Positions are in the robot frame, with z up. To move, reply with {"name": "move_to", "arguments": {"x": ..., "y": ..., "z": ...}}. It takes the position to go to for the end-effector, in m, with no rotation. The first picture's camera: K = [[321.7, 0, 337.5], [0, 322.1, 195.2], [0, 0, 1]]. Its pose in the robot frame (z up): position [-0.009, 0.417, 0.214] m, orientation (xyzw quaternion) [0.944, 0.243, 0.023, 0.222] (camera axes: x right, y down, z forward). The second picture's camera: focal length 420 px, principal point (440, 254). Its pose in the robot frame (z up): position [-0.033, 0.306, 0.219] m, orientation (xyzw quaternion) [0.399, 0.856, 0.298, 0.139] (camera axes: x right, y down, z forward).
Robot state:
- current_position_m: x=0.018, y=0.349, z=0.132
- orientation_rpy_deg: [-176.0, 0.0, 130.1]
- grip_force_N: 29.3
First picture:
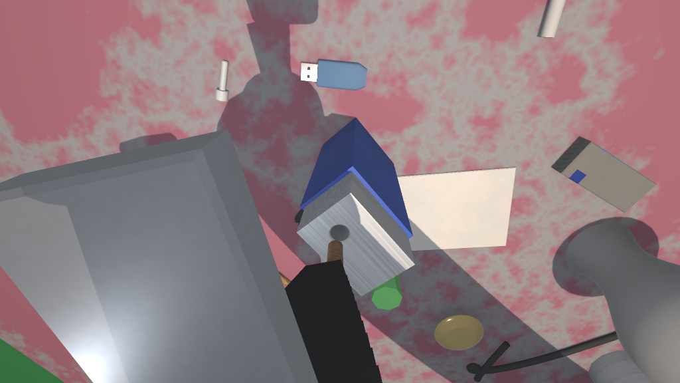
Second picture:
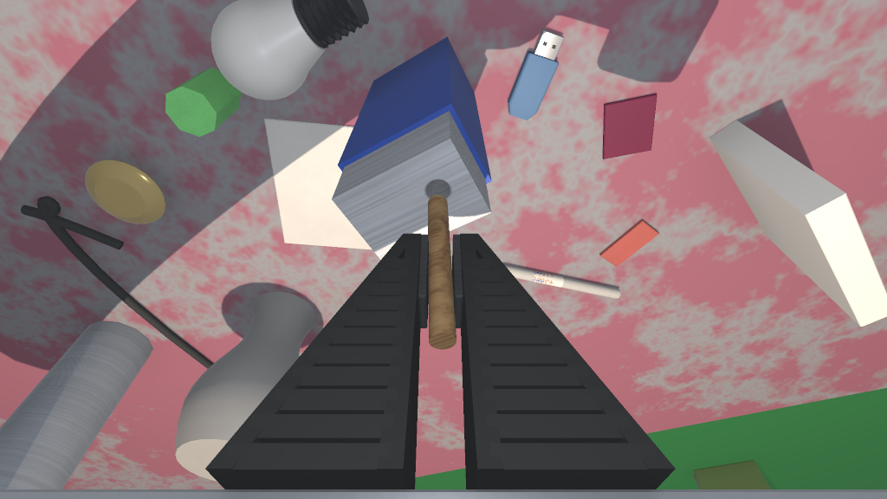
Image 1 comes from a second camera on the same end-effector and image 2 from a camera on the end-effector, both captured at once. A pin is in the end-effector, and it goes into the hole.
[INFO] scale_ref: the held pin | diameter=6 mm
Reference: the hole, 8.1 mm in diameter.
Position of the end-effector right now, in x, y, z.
x=0.018, y=0.349, z=0.132

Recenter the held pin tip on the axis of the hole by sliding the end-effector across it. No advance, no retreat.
{"name": "move_to", "arguments": {"x": 0.019, "y": 0.350, "z": 0.132}}
